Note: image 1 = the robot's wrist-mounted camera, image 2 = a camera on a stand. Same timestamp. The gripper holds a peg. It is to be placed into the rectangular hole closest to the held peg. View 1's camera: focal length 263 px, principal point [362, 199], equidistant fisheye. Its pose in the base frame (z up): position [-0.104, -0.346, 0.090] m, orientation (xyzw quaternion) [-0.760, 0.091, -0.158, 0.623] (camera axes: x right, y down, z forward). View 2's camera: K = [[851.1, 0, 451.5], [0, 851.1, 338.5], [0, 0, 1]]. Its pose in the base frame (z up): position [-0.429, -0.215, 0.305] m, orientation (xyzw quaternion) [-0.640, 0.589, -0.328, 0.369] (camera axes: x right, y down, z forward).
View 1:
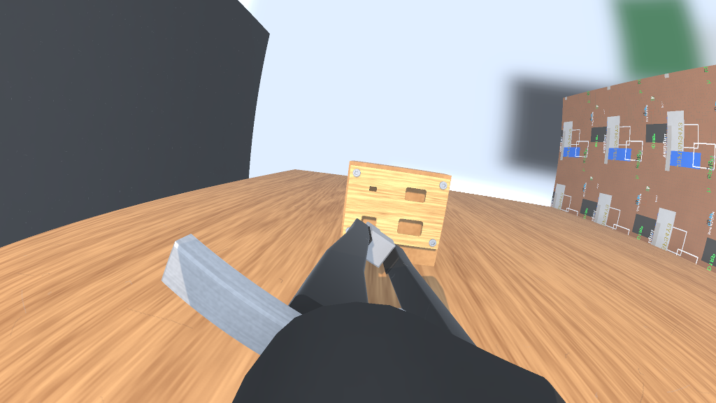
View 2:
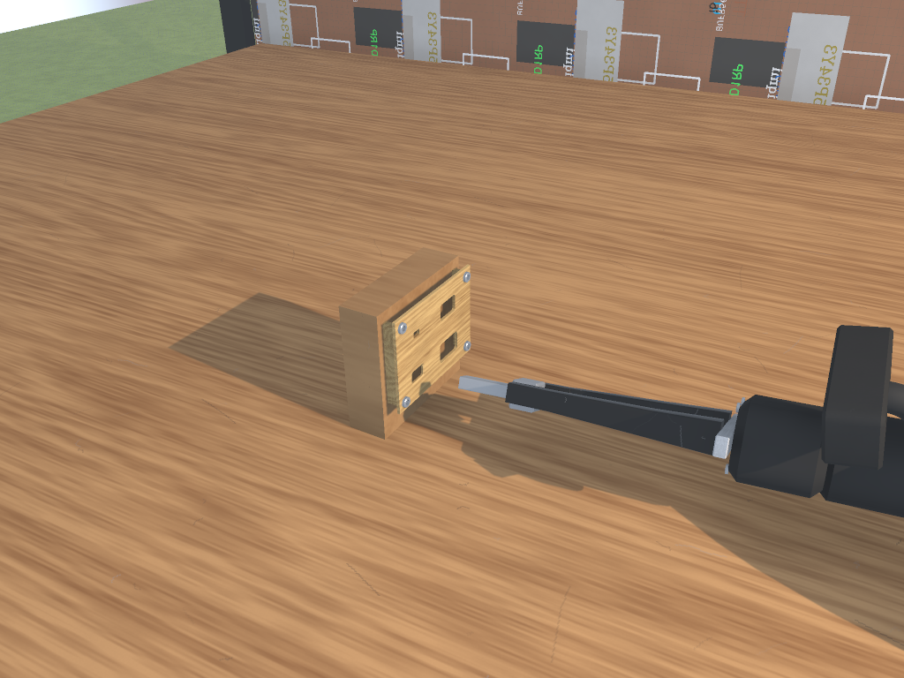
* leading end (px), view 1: [371, 229]
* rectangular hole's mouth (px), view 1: [368, 221]
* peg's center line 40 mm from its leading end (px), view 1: [375, 246]
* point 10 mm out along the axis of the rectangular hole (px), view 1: [367, 224]
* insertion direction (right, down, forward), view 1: [0.09, -0.16, 0.98]
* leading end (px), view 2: [462, 381]
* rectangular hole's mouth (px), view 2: [418, 374]
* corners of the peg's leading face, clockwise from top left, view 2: [459, 376], [467, 375], [465, 387], [458, 388]
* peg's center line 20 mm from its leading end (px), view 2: [495, 388]
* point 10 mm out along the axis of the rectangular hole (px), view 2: [432, 378]
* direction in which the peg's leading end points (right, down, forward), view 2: [-0.91, -0.17, 0.38]
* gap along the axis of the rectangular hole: 27.6 mm
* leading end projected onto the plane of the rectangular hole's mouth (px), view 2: [421, 368]
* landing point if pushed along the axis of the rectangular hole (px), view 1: [373, 220]
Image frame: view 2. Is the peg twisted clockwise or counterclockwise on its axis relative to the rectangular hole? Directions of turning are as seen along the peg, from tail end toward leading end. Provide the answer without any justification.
clockwise
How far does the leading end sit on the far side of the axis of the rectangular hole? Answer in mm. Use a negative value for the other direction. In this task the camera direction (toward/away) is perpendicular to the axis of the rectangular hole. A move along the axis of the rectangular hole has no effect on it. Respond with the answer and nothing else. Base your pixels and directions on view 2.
1.9
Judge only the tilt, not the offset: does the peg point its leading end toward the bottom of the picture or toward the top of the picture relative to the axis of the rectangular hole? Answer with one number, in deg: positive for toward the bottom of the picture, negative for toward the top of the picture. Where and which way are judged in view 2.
6
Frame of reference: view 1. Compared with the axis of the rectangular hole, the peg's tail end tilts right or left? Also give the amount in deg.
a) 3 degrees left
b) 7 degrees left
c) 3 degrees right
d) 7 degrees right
d
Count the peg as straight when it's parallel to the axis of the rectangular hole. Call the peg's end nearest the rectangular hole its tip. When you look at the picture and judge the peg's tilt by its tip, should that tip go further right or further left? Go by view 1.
The tip should go further right.
